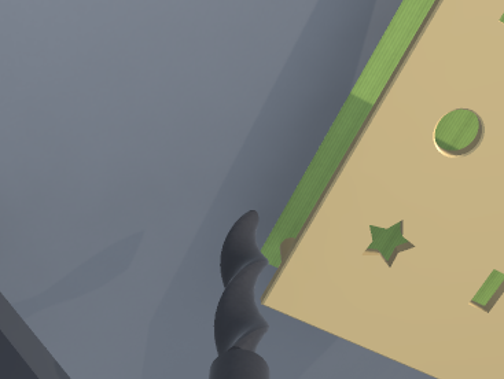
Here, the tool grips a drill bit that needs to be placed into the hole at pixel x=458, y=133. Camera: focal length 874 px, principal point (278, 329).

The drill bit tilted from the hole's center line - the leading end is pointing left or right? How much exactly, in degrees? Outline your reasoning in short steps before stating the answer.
Leading end at (246, 229)
30 mm back along its center line: (242, 315)
If it were straight, that would be at (251, 316)
The difference has a component of 7.9 px left
At about 6.61 px/mm, that's 7.9 / 6.61 = 1.2 mm
Its back end leans asin(1.2 / 30) = 2° that way, so its leading end points right
=> 2 degrees right
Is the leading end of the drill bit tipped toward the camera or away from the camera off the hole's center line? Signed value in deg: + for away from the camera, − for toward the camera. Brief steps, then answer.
If it were straight, the drill bit would be seen about 26° from end-on
It's seen about 25° from end-on
Its back end leans 26 - 25 = 1° toward the camera, so its leading end points away from the camera
=> 1
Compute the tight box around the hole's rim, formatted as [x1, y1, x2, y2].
[435, 110, 482, 156]
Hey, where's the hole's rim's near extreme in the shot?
(453, 111)
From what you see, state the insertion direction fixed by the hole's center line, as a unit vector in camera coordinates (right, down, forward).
[-0.06, -0.53, 0.85]
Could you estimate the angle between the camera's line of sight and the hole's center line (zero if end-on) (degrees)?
24
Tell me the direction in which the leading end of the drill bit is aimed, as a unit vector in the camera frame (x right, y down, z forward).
[-0.01, -0.53, 0.85]
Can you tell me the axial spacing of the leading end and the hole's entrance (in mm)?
8.8
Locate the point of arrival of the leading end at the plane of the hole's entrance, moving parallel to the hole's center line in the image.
(244, 209)
